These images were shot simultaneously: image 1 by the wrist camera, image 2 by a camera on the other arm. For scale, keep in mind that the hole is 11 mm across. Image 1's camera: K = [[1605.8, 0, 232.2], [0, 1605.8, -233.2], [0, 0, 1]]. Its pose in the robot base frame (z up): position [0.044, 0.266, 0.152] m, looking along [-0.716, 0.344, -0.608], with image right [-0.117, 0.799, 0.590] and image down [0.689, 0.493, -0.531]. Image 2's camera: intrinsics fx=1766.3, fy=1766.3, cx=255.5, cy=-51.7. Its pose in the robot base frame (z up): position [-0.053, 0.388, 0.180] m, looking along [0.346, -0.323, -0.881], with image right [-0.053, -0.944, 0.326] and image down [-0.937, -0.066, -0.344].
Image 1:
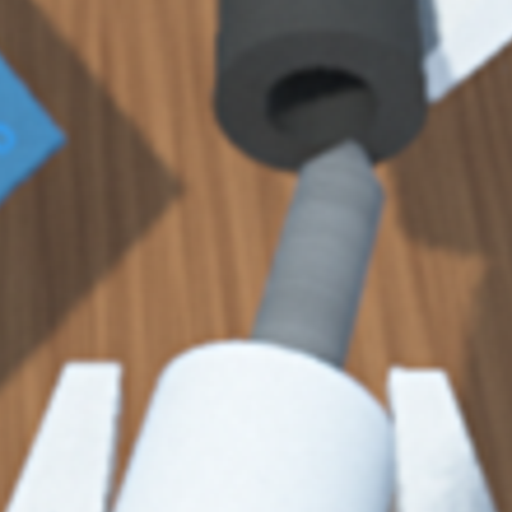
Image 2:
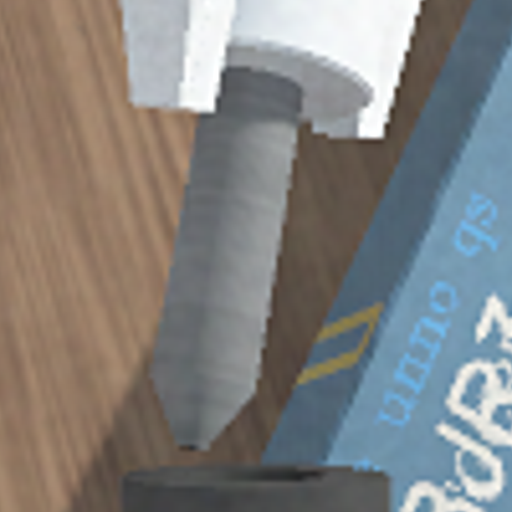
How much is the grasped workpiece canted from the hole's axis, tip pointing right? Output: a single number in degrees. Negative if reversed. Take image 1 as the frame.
14
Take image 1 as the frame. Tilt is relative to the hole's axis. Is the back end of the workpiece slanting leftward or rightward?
It slants leftward.
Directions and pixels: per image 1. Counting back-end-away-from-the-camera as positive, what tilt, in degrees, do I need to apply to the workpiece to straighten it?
3 degrees
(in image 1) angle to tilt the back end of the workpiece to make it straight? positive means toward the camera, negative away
-3°
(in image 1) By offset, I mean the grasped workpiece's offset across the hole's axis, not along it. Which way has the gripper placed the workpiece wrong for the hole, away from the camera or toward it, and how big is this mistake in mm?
Away from the camera, 4.2 mm.
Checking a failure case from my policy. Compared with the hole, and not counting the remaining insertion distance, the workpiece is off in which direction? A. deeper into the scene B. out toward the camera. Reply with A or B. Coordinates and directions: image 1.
A
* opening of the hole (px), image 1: (320,106)
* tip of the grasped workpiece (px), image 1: (352,150)
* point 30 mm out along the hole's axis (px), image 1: (329,390)
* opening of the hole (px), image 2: (256,474)
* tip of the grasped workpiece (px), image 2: (191,447)
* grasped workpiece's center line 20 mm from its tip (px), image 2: (234,197)
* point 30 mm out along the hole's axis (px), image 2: (256,88)
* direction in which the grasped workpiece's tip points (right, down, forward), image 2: [-0.16, 0.91, -0.37]
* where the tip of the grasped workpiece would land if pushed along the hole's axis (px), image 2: (191,475)
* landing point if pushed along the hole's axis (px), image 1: (351,134)
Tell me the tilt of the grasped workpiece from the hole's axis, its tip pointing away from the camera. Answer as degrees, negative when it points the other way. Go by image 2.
-10
